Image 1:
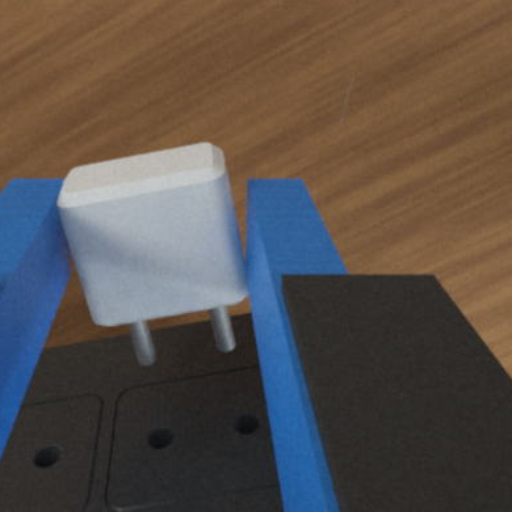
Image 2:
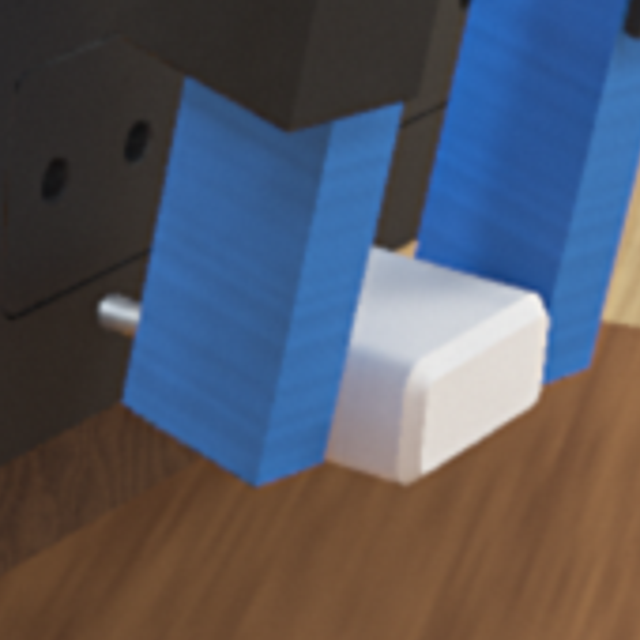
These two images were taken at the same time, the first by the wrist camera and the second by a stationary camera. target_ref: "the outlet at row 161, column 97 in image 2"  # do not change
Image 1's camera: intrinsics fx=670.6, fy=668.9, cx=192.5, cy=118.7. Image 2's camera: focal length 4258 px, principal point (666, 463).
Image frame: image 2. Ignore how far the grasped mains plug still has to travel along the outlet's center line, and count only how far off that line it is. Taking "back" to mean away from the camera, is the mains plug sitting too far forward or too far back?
too far back
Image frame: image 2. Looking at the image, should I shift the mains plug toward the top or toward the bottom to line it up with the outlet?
Shift it toward the top of the image.
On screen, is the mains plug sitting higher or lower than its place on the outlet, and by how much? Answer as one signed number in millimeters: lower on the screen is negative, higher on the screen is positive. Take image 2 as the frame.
-14 mm
